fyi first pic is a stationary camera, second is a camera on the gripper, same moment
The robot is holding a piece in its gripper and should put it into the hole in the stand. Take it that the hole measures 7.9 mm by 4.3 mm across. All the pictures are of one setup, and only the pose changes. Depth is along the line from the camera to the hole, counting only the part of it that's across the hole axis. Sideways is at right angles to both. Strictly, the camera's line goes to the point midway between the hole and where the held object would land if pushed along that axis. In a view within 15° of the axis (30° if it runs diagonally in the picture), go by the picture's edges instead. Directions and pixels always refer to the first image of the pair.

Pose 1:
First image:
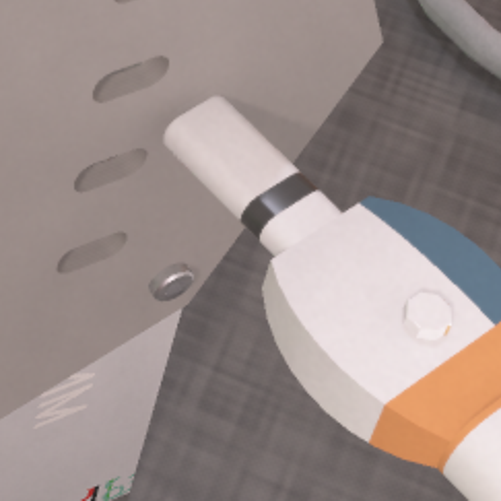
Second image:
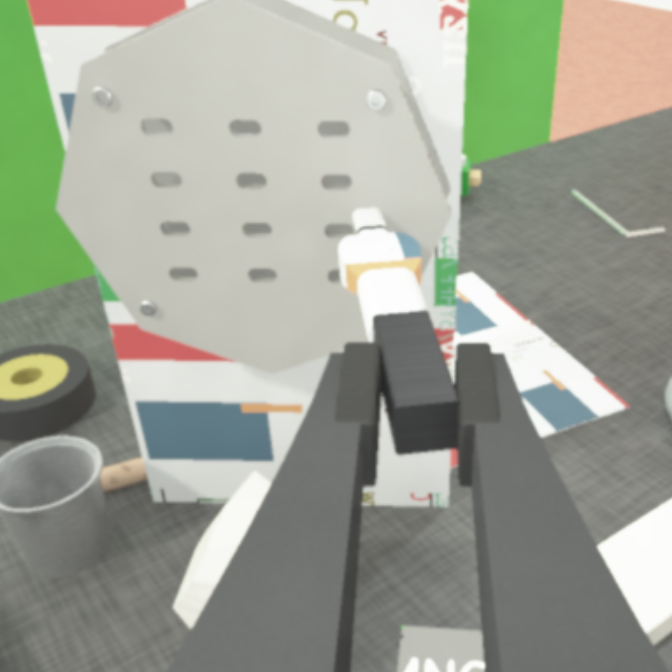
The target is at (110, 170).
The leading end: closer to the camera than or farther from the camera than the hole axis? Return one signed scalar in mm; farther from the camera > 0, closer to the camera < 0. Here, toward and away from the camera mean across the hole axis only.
-1.0

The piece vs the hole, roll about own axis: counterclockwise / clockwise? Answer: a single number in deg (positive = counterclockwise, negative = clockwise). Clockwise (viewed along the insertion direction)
0.3

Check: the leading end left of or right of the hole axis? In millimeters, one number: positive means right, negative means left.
9.0

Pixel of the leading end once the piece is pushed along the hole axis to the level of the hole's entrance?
(187, 112)

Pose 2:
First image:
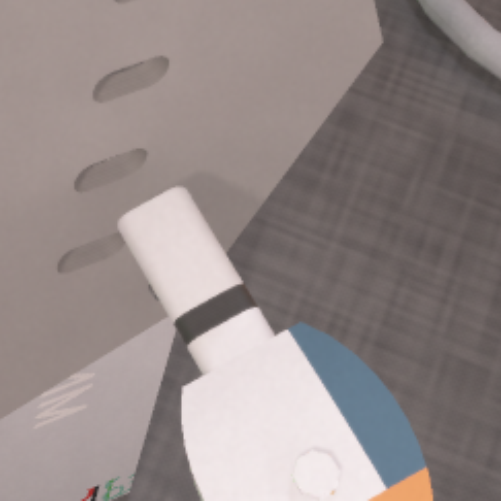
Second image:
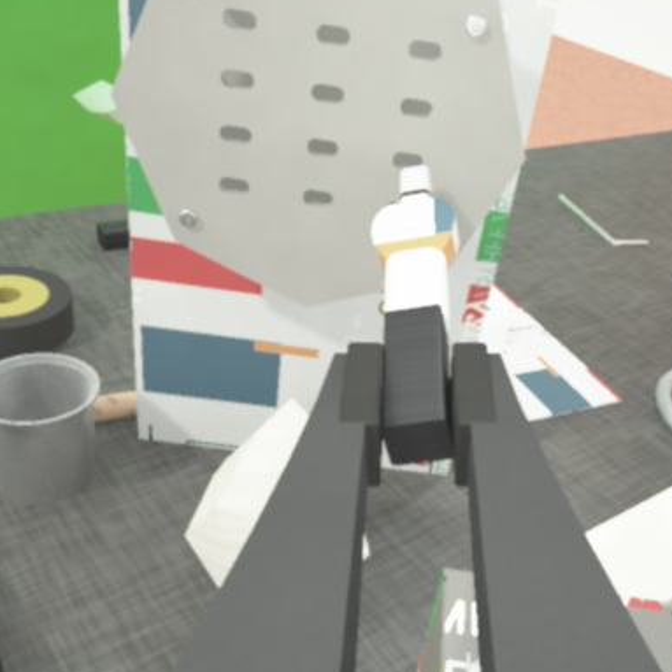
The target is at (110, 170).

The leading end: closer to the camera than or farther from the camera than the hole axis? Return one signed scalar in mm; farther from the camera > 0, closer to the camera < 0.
2.1

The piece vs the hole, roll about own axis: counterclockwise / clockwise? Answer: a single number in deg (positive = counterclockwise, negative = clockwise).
19.5

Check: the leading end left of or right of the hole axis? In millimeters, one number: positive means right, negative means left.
1.3

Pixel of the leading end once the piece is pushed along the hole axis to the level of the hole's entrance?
(127, 171)

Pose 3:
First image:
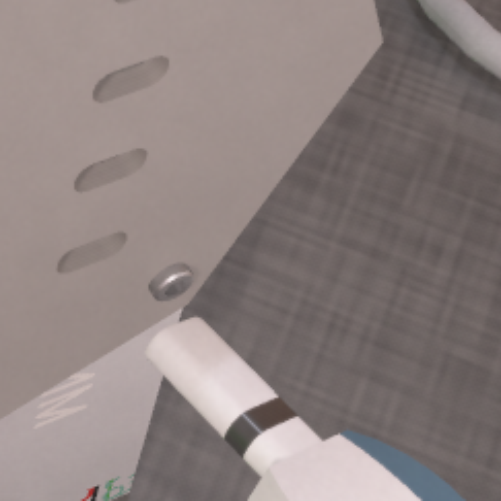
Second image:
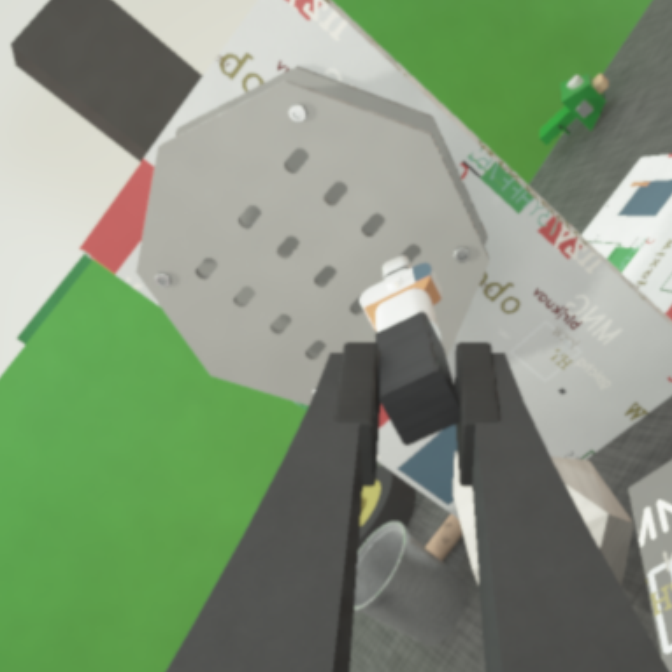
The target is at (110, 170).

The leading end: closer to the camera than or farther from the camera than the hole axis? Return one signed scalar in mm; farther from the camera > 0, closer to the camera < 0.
8.5

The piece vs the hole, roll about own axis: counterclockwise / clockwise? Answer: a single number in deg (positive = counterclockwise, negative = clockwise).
-22.8

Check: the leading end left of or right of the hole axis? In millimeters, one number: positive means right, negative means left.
-3.6

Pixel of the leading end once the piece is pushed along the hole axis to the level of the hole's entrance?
(101, 225)

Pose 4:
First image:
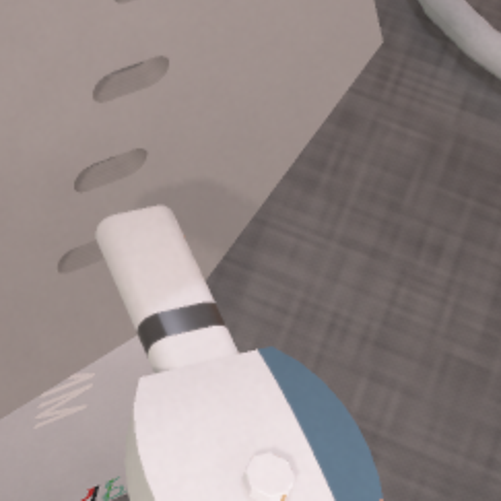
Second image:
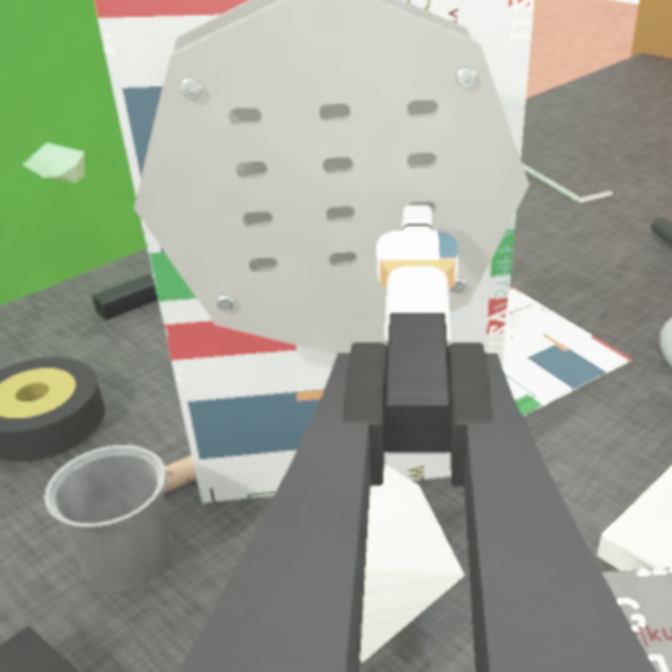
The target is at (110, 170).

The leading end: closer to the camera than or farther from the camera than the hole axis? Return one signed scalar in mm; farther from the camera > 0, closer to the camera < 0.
-3.2

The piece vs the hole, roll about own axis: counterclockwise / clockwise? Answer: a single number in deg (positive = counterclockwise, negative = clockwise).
0.2

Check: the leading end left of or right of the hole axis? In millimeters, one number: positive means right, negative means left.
-0.9

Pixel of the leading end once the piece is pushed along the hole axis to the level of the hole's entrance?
(93, 161)

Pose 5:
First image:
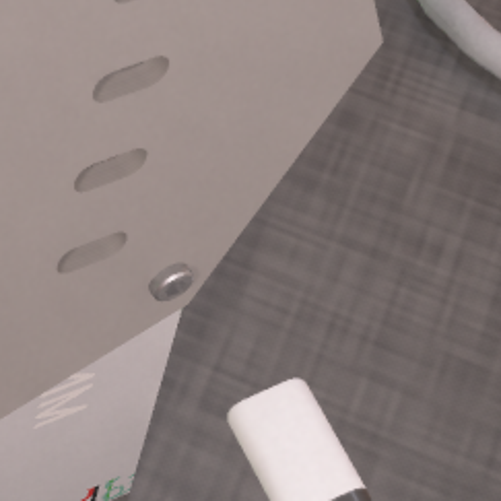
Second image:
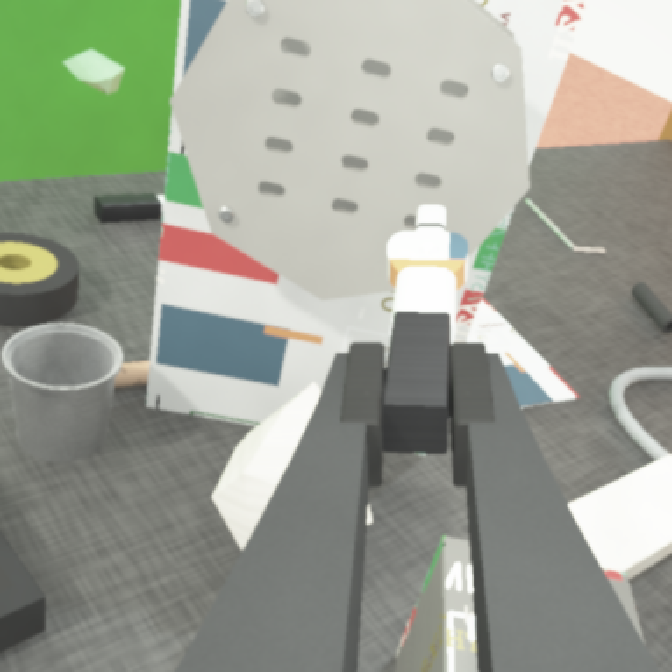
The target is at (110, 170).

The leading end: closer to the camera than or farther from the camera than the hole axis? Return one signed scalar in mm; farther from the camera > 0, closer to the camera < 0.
-2.8

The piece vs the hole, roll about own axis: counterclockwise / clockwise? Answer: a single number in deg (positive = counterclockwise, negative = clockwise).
14.8

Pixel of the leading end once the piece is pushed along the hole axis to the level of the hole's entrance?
(105, 156)
